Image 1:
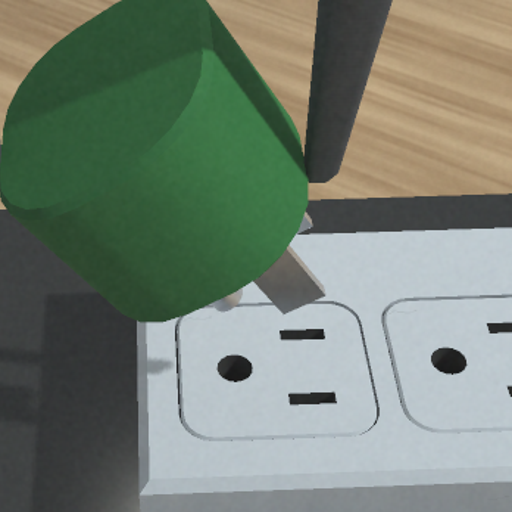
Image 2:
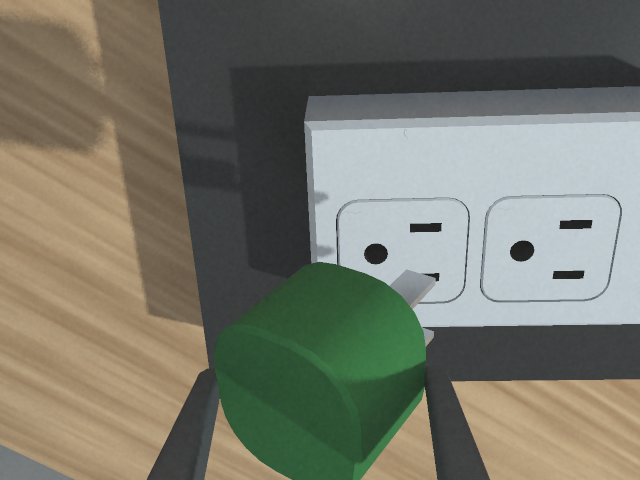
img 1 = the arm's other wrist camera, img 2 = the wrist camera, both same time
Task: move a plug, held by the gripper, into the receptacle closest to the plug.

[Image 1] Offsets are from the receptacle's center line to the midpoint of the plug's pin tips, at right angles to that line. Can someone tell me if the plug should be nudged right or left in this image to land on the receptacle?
It should be nudged right.
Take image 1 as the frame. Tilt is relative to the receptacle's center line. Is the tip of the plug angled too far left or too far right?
Too far right
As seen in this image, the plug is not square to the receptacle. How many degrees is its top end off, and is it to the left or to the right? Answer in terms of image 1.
32 degrees, to the left
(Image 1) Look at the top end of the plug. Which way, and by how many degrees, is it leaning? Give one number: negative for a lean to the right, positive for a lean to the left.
+32°
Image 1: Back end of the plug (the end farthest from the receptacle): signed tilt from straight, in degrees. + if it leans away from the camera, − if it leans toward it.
-9°
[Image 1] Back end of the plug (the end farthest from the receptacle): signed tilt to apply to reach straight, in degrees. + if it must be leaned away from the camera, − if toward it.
9°
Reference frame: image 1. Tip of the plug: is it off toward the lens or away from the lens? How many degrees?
Away from the lens, 9°
